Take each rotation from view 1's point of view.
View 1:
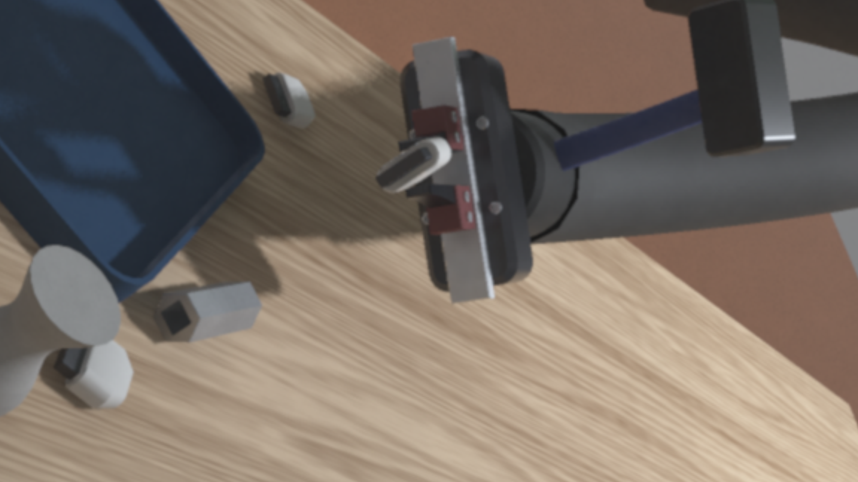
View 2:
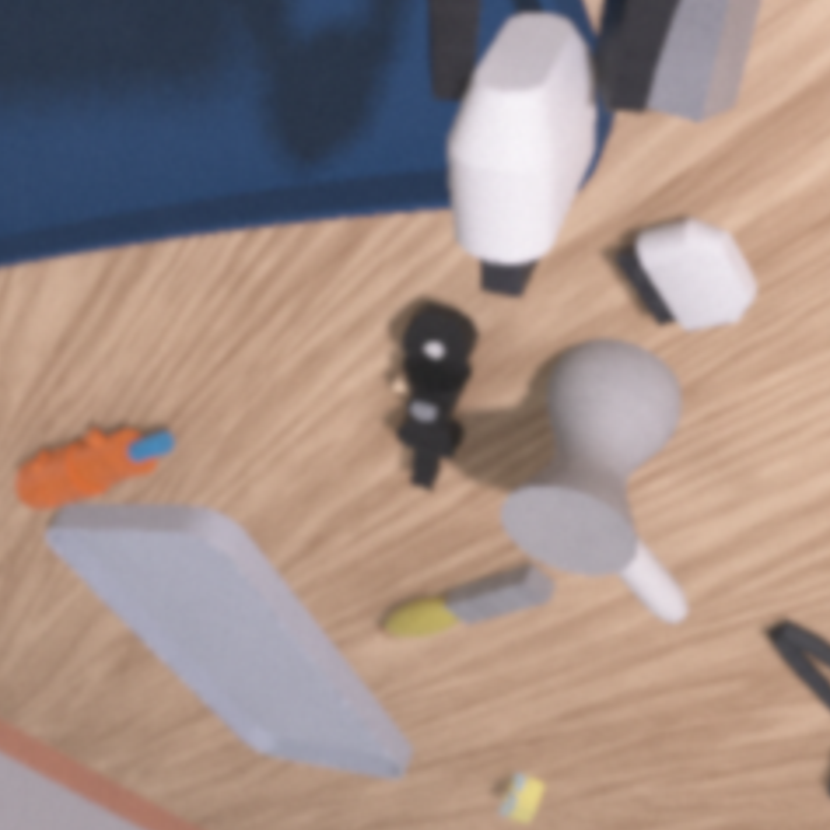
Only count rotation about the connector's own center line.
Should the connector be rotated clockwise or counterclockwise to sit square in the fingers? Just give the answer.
Clockwise
